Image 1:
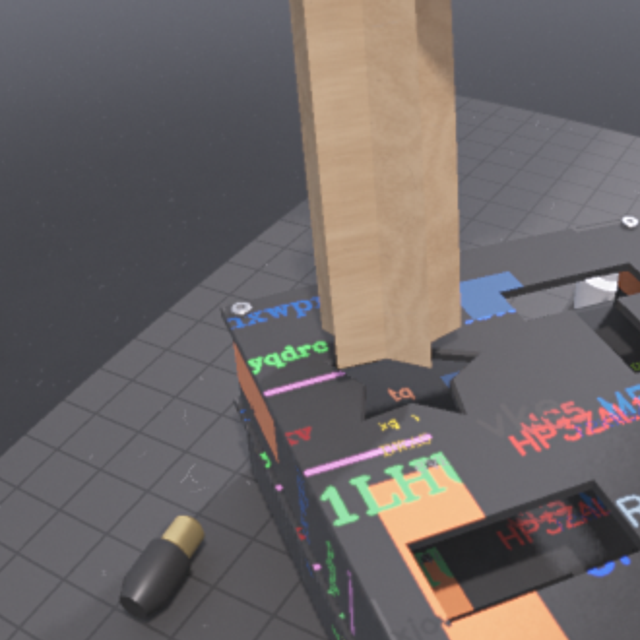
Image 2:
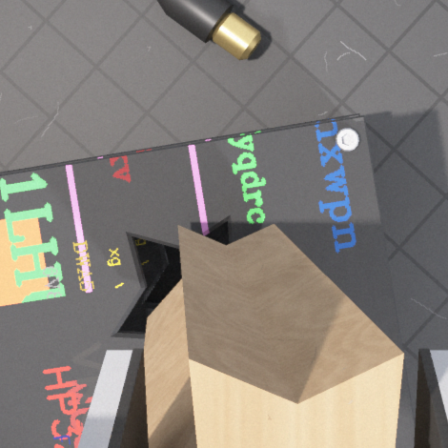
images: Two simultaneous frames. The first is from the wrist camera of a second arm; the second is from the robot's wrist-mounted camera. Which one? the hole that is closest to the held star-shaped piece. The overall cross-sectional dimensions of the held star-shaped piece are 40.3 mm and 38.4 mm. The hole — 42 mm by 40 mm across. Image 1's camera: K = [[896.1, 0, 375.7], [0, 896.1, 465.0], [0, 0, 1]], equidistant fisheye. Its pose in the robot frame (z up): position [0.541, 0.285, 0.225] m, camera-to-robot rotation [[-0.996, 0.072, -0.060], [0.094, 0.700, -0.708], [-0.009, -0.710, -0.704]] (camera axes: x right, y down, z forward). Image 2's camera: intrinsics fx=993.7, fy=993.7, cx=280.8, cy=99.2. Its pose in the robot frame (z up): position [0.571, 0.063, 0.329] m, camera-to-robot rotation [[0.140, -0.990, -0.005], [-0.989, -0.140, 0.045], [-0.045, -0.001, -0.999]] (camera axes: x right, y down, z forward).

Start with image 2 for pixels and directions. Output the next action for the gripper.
Swing the held star-shaped piece's rear end 9 degrees left, pivoting on its tip. Twist it 9 degrees counterclockwise, as seen from its rear end. Shift the held star-shaped piece 10.1 mm left and 2.4 mm down in the image. Then slide it straight in.
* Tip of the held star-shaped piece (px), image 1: (389, 337)
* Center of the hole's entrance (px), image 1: (406, 372)
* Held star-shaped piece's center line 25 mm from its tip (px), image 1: (384, 256)
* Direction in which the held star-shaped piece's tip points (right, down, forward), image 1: [0.06, 0.81, 0.59]
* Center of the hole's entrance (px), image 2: (189, 295)
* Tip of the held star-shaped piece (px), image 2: (226, 290)
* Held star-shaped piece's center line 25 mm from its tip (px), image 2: (232, 309)
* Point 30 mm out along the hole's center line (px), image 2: (172, 321)
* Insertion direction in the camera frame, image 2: [0.05, 0.00, 1.00]
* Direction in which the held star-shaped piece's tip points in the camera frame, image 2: [-0.11, 0.02, 0.99]
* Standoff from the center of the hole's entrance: 5.2 mm
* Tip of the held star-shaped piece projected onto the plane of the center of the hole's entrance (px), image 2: (228, 287)
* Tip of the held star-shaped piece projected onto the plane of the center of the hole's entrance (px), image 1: (389, 352)
